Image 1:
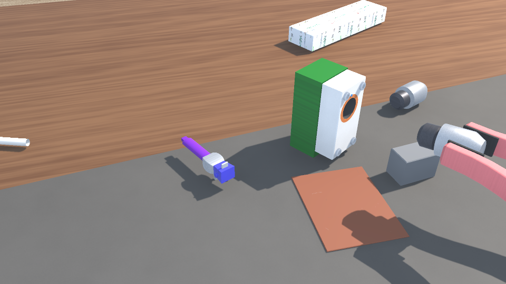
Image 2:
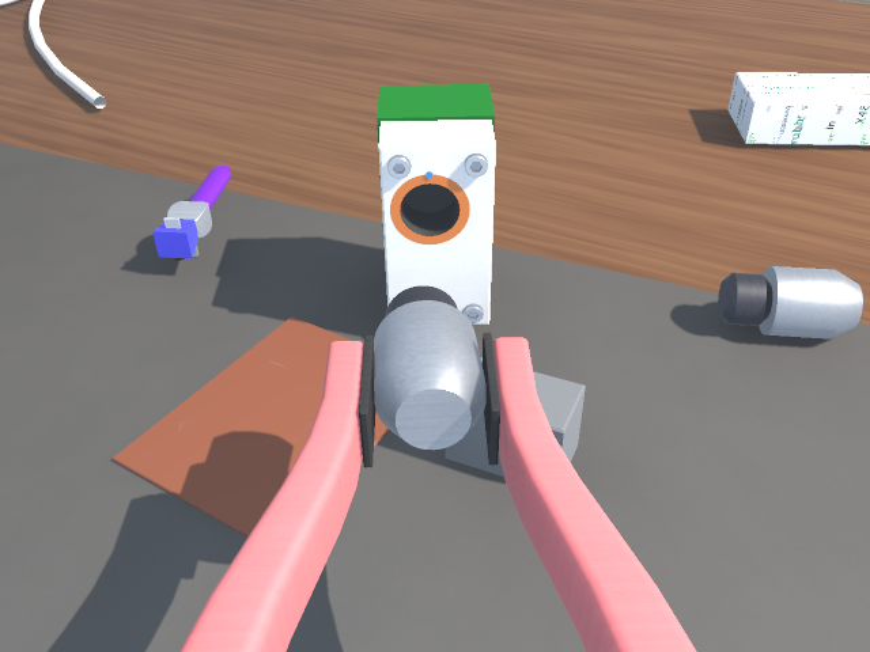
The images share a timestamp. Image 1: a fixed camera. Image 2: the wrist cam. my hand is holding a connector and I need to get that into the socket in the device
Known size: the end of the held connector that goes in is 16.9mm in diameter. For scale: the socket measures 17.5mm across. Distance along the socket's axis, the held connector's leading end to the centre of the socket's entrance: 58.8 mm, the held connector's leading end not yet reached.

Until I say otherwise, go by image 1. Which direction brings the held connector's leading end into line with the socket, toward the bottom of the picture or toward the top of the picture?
down
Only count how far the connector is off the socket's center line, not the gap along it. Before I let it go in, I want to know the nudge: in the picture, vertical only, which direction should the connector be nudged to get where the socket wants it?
Down
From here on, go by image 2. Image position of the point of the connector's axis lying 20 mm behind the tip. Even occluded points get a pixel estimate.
(426, 360)
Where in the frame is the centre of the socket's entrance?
(429, 210)
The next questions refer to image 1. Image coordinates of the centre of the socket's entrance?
(349, 108)
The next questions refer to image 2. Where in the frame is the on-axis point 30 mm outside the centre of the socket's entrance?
(431, 267)
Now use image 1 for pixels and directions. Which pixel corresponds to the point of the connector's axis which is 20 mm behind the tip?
(449, 142)
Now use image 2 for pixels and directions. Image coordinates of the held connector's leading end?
(421, 312)
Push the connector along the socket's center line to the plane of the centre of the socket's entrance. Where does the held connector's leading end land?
(420, 191)
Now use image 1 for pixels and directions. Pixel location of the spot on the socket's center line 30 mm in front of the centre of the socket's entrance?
(383, 123)
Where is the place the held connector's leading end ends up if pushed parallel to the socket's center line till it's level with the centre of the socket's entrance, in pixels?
(348, 102)
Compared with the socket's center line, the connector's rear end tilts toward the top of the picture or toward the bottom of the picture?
up
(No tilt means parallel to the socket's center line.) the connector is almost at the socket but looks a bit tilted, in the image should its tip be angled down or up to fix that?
its tip should be angled up.
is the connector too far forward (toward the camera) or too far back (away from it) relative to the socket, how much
too far forward, 5.8 mm
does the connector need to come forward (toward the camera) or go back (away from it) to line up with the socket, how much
back, 5.8 mm
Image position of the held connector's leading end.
(420, 133)
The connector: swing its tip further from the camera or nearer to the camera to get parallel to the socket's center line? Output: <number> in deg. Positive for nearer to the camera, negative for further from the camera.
1
